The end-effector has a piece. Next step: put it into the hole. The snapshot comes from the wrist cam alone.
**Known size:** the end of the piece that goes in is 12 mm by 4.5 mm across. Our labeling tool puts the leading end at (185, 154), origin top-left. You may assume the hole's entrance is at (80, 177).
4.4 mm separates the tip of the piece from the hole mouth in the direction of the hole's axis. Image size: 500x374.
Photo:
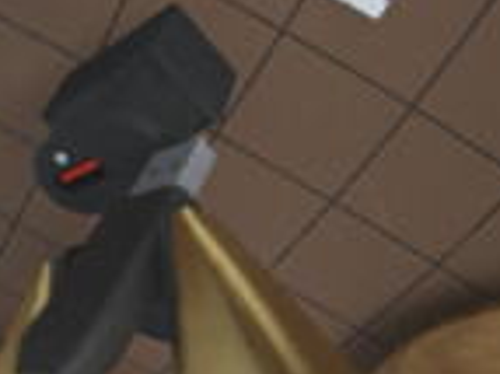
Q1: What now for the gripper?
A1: Swing the piece's rear end 5° to the right and 10° toward the viewer, pivoting on its leading end. Move the piece 16 mm to the left and 21 mm away from the viewer. Then slide it straight in.
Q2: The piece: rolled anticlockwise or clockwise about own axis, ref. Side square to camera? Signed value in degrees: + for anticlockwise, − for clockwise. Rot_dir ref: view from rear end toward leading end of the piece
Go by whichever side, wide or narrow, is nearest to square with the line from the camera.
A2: -30
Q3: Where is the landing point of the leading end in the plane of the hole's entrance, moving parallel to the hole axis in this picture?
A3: (191, 137)
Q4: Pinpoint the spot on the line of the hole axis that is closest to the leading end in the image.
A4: (71, 192)
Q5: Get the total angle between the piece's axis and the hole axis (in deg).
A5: 11°
